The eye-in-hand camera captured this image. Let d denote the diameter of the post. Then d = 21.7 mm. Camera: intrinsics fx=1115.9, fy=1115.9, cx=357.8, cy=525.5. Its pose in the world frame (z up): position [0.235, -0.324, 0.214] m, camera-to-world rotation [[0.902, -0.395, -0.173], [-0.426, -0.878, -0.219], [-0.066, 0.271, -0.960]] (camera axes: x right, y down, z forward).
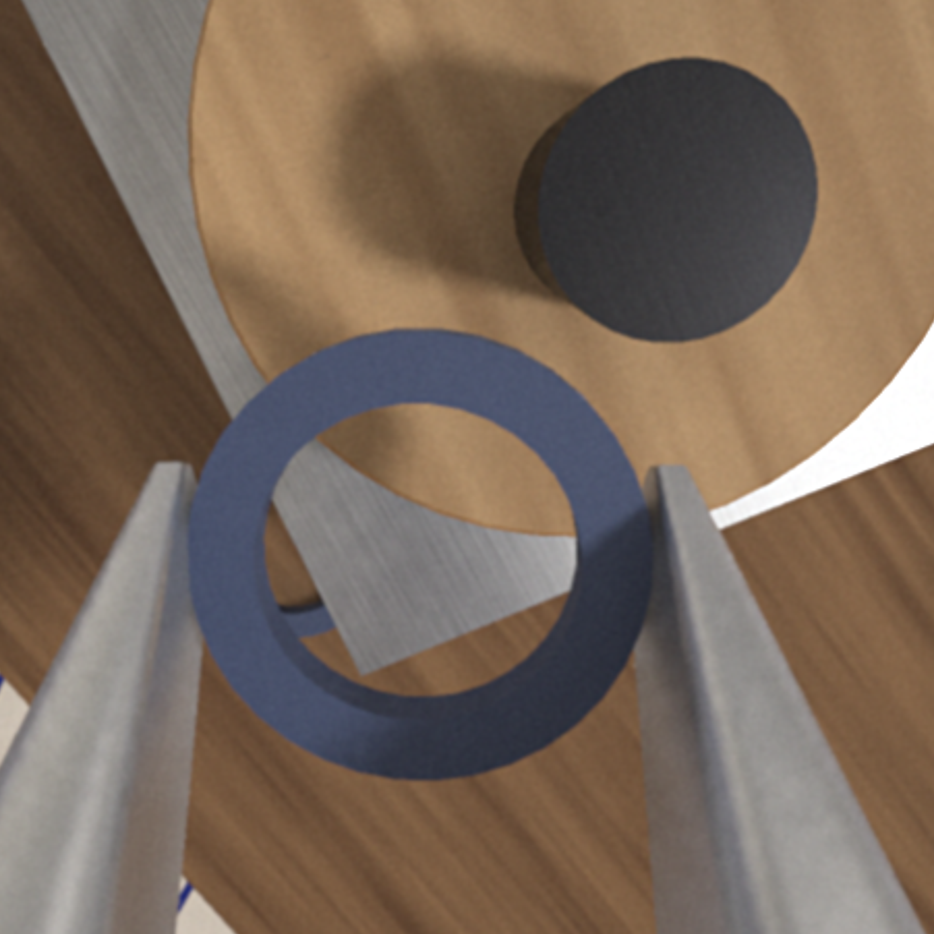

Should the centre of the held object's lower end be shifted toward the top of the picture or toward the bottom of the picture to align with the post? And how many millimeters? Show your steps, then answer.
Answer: Leading end at (418, 550), post at (676, 205)
Gap along the axis ≈ 8.6 mm
Pushed straight on, it lands at (419, 521)
Its miss has a component of 318.6 px toward the bottom of the picture
Scale that way ≈ 12.14 px/mm
Offset = 318.6 / 12.14 = 26.2 mm
Final answer: 26.2 mm up
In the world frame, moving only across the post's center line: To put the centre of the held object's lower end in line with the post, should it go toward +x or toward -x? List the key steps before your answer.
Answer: Move to the right ≈ 19.8 mm, along [0.90, -0.43, 0.00]
Move toward the bottom of the picture ≈ -26.3 mm, along [-0.43, -0.90, 0.00]
x: 19.8 × 0.9 + -26.3 × -0.43 = 29.1 mm
Final answer: +x
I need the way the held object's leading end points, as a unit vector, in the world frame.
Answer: [0.01, -0.04, -1.00]
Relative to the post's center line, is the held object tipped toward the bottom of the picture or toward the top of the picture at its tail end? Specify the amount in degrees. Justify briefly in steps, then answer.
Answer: Leading end at (418, 550)
10 mm back along its center line: (411, 588)
If it were straight, that would be at (416, 592)
The difference has a component of 3.9 px toward the top of the picture
At about 13.48 px/mm, that's 3.9 / 13.48 = 0.3 mm
Its tail end leans asin(0.3 / 10) = 2° that way, so its leading end points toward the bottom of the picture
Final answer: 2° up
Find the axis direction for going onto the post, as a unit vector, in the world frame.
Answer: [0.00, 0.00, -1.00]
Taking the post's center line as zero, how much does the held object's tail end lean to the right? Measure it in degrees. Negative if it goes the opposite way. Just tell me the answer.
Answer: -2
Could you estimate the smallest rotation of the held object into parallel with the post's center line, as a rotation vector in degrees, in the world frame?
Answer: [2, 1, 0]
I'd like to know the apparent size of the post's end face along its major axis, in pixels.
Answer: 294
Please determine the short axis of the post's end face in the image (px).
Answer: 270
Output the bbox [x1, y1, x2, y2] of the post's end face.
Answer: [538, 57, 817, 343]
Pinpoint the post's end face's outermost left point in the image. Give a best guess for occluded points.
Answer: (538, 205)
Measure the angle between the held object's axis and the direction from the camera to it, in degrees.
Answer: 16
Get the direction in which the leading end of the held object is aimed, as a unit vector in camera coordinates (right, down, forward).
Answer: [0.10, -0.24, 0.97]
